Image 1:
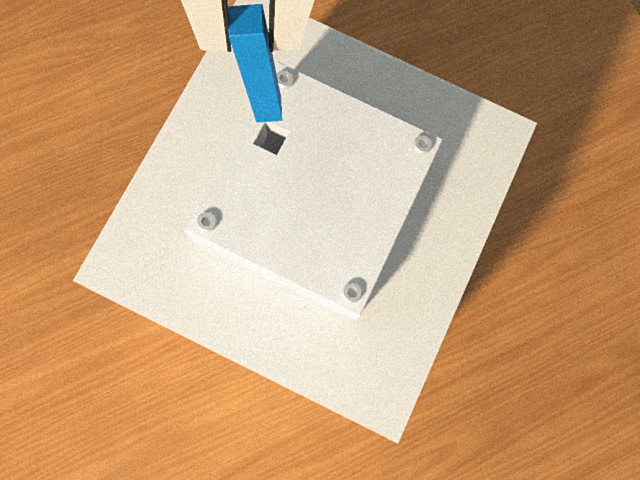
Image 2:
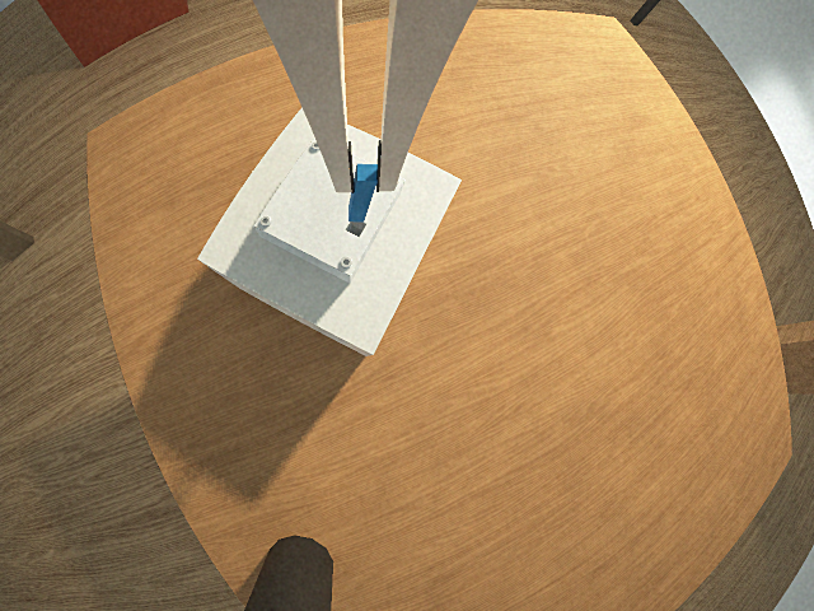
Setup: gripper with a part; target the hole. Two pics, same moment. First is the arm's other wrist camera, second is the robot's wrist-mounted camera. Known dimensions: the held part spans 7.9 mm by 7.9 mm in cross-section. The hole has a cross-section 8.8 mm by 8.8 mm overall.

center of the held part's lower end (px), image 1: [268, 110]
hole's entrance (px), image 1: [271, 138]
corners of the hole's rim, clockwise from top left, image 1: [265, 121], [288, 132], [276, 154], [253, 143]
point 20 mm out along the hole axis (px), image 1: [268, 113]
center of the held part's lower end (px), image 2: [356, 214]
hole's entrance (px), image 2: [355, 227]
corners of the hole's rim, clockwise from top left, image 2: [352, 217], [366, 224], [359, 237], [344, 230]
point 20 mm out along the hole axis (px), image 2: [356, 212]
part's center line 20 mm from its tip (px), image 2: [360, 198]
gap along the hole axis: 20.2 mm
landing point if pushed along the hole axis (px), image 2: [355, 228]
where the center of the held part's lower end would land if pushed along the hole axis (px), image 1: [271, 135]

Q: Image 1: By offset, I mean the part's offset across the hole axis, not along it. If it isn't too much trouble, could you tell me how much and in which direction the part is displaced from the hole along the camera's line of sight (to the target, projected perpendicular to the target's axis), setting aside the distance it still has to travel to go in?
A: 1.0 mm away from the camera

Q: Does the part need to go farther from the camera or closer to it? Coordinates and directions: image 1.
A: Closer to the camera, by 1.0 mm.

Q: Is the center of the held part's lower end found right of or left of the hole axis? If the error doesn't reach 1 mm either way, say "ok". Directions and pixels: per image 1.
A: ok

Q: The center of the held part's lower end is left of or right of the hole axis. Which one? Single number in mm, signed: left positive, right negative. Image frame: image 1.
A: -0.3

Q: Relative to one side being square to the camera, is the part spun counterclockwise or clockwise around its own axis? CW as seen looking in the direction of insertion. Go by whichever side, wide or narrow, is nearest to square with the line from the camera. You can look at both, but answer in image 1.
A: clockwise

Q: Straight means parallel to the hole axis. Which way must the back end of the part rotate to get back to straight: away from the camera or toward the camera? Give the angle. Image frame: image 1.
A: Toward the camera, 2°

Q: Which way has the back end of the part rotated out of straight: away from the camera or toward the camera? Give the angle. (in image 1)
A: Away from the camera, 2°

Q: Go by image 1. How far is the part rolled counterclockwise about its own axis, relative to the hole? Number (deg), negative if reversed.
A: +29

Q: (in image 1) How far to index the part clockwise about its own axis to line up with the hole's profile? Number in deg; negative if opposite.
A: +29
